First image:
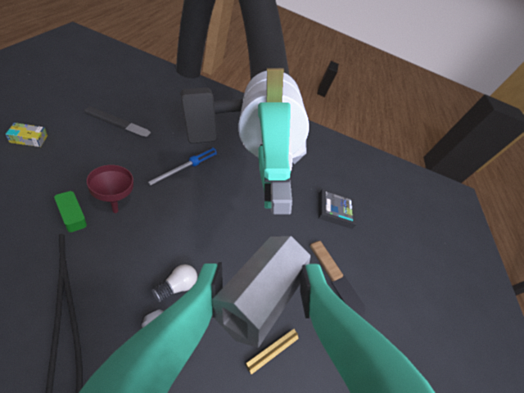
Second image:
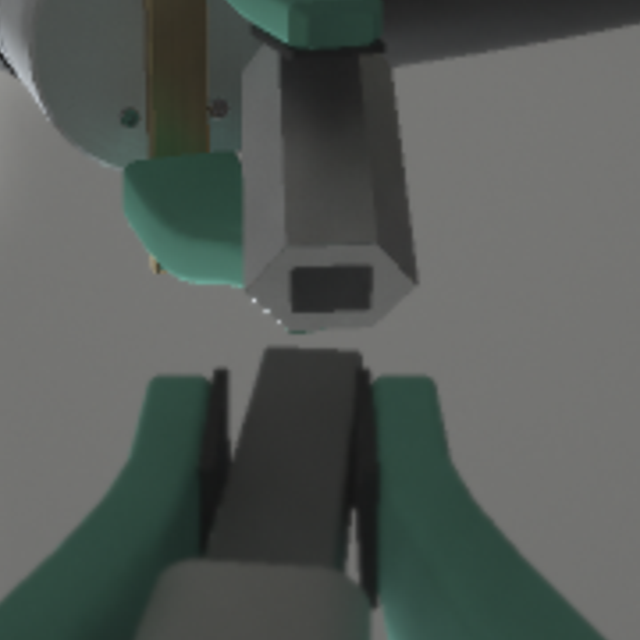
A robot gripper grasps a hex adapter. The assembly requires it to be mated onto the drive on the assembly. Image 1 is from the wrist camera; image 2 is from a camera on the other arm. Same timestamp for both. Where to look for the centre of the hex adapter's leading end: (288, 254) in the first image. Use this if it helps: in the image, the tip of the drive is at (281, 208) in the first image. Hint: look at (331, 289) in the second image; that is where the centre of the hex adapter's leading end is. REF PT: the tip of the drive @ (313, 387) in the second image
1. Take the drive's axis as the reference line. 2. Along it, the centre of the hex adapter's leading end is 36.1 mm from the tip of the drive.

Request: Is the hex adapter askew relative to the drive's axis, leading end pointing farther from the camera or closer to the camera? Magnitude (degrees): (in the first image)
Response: 11.9° farther

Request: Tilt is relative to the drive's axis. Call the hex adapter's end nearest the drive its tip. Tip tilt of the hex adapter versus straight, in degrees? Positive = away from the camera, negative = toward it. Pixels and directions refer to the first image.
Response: +11.9°

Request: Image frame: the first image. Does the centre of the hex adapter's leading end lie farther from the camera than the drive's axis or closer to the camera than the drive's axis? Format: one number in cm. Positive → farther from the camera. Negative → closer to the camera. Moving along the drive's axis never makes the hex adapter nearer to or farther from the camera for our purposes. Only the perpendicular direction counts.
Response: -0.04

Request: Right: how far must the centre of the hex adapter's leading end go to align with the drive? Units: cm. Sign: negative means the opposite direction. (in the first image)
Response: -0.24
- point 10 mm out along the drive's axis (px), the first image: (282, 220)
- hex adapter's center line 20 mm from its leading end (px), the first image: (269, 279)
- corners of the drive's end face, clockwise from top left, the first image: (273, 202), (290, 202), (289, 214), (273, 214)
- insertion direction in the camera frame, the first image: [0.01, -0.67, 0.75]
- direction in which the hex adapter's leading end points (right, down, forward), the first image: [0.55, -0.46, 0.70]
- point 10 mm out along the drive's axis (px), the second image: (320, 352)
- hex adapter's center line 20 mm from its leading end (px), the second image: (324, 190)
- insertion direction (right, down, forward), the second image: [-0.10, 0.25, -0.96]
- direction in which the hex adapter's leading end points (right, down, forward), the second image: [0.04, 0.73, -0.68]
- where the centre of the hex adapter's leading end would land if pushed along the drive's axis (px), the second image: (309, 404)
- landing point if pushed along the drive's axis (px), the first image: (285, 208)

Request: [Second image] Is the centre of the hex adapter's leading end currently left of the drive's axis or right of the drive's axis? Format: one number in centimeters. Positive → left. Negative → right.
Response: 0.02
